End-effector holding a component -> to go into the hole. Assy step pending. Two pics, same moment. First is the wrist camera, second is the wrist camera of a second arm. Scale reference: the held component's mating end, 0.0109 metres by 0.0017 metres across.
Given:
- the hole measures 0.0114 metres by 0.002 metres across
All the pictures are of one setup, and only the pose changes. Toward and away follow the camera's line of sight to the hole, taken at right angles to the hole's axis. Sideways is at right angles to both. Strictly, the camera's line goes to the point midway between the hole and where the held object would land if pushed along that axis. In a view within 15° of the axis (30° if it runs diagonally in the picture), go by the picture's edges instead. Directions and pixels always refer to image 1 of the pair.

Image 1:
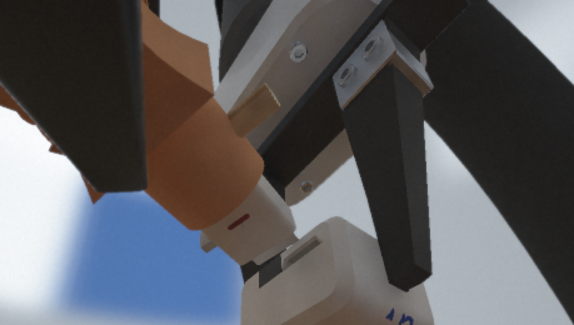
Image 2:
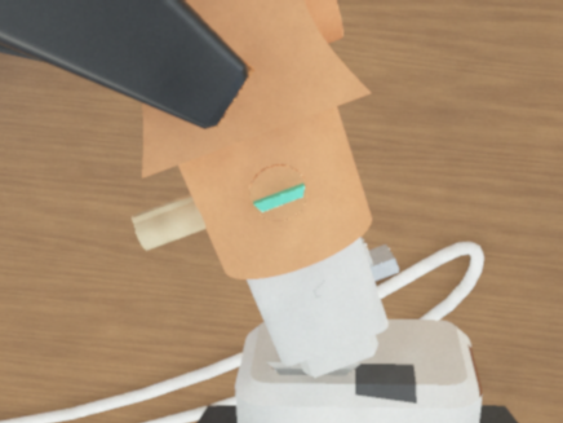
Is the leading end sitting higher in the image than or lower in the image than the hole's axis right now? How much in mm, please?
Lower, 1.7 mm
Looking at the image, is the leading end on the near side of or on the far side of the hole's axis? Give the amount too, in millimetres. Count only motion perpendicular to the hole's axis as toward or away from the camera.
Far side, 4.4 mm

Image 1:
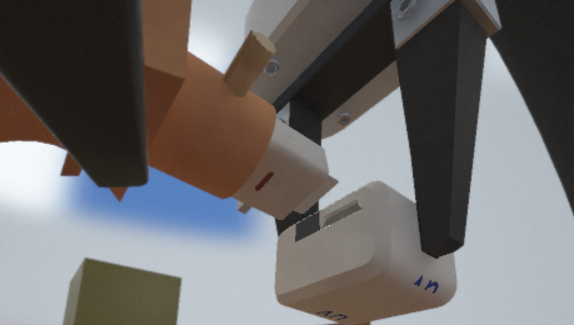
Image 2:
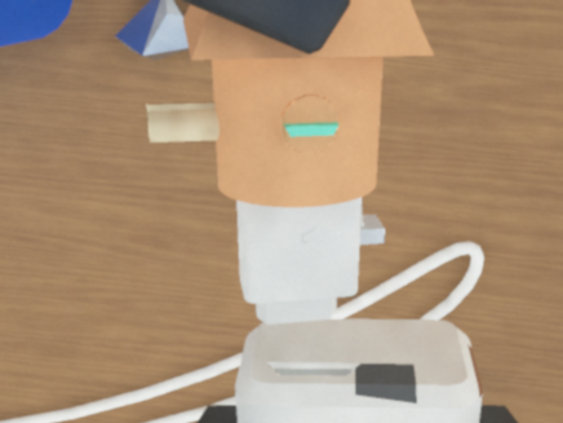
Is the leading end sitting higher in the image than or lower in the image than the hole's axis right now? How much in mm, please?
Higher, 1.4 mm
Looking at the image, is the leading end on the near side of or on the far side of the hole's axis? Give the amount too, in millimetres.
Near side, 1.4 mm

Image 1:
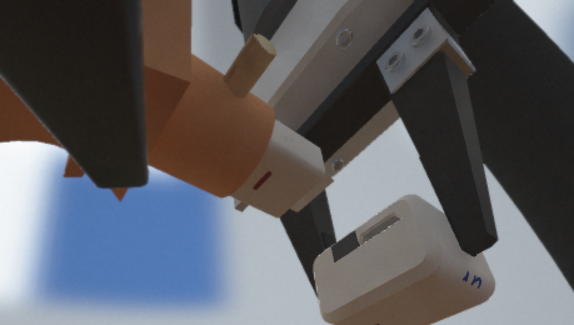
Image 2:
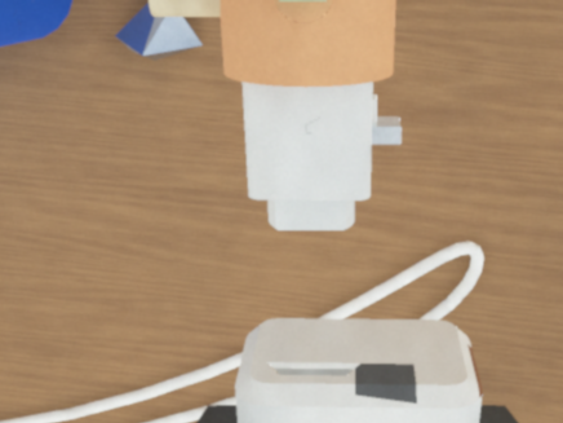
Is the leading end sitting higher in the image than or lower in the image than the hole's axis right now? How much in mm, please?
0.0 mm
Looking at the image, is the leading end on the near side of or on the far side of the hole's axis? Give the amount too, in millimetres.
0.0 mm

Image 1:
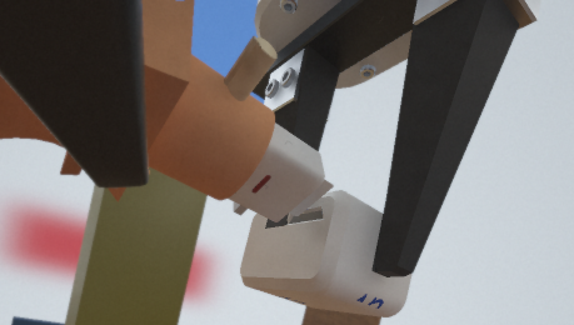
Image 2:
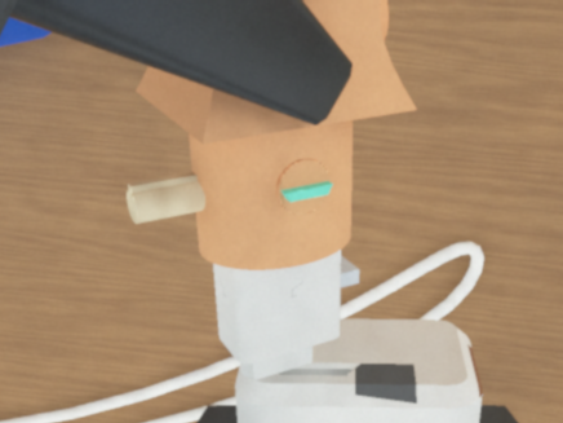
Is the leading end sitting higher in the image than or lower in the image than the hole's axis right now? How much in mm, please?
Higher, 4.1 mm
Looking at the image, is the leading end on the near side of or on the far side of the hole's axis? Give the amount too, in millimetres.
Near side, 2.8 mm

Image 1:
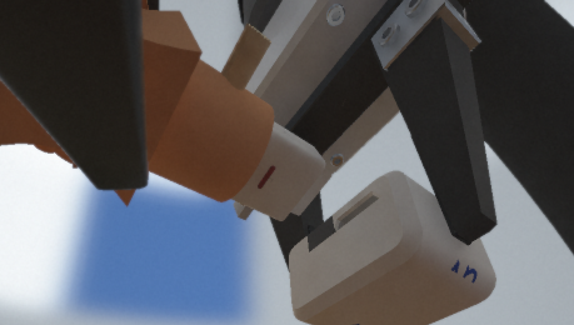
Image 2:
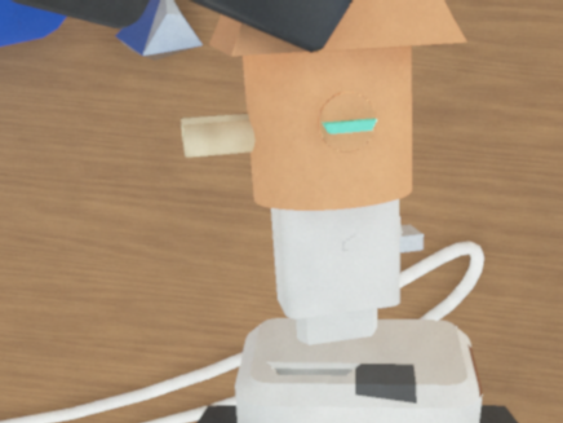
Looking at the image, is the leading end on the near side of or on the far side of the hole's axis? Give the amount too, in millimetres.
Far side, 5.2 mm

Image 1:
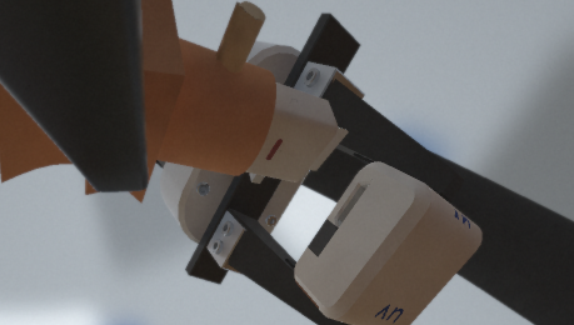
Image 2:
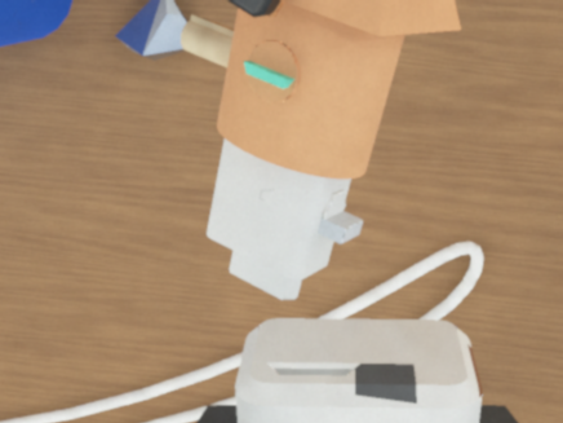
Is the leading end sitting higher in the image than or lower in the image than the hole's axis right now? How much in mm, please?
Higher, 7.0 mm
